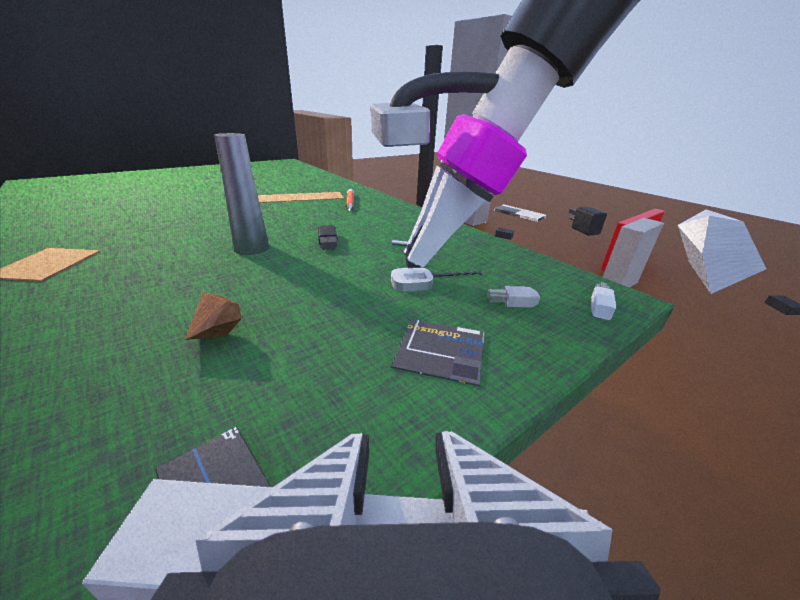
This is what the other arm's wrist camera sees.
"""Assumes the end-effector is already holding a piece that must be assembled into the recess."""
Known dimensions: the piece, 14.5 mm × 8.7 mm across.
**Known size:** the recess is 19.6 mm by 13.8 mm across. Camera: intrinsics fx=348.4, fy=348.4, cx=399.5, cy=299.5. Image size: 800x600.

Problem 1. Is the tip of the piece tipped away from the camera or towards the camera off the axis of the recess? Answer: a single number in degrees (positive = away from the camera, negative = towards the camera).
-3

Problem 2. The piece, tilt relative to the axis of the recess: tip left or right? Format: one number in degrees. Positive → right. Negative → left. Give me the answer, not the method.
0

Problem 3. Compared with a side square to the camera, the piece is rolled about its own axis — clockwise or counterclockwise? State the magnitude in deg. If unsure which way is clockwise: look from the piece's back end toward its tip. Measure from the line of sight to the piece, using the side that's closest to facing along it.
Hard to tell from this view: probably between 13 deg clockwise and 19 deg counterclockwise. A closer look or another angle would help.

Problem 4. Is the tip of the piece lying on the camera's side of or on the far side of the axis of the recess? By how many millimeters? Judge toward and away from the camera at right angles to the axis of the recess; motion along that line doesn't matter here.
far side, 11.7 mm

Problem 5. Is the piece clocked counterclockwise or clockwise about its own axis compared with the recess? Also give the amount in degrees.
Can't tell exactly from this view: somewhere between 8 deg clockwise and 25 deg counterclockwise. I'd look again from closer, or from another side.
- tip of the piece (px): (413, 266)
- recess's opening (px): (415, 275)
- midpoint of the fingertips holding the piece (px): (413, 260)
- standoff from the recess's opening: 3.7 mm
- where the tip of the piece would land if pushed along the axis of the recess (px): (413, 270)
